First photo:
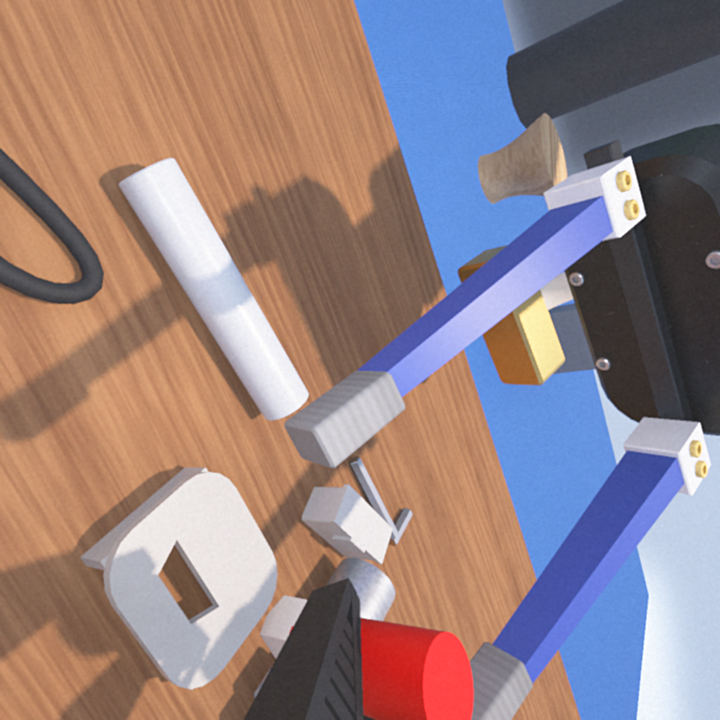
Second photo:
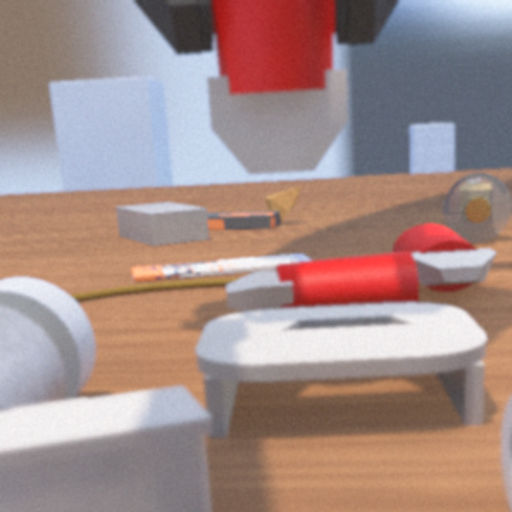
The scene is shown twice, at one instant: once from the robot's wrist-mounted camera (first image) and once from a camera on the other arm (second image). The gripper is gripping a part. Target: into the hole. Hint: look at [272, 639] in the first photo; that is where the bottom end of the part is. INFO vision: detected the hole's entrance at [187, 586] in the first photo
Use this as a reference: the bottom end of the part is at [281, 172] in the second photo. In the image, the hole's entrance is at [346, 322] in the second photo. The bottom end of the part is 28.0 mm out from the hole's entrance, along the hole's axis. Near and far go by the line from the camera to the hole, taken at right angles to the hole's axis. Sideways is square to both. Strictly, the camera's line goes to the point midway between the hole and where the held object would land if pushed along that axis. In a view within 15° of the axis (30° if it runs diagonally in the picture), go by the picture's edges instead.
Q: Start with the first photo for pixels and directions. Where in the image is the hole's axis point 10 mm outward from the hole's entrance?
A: [210, 591]

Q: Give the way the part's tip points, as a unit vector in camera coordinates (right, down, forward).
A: [-0.79, 0.13, 0.59]

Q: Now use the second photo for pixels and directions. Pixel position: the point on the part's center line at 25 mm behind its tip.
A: [273, 21]

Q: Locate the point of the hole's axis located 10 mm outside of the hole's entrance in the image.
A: [344, 269]

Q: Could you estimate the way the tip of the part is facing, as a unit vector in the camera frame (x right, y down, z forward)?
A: [0.05, 0.94, 0.33]

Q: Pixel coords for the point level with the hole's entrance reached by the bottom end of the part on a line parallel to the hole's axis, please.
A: [289, 323]

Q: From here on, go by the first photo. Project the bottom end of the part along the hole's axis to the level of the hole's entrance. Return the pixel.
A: [202, 619]

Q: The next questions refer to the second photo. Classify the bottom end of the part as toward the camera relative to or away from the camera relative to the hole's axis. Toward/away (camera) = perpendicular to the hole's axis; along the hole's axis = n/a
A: away

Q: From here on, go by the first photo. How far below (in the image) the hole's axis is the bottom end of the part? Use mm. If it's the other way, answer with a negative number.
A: 6.8

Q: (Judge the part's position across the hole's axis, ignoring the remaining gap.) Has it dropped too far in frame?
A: Yes

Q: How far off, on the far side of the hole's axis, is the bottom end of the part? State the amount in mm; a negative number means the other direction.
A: 8.6

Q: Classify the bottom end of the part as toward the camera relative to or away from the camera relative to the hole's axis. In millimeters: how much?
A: away, 8.6 mm
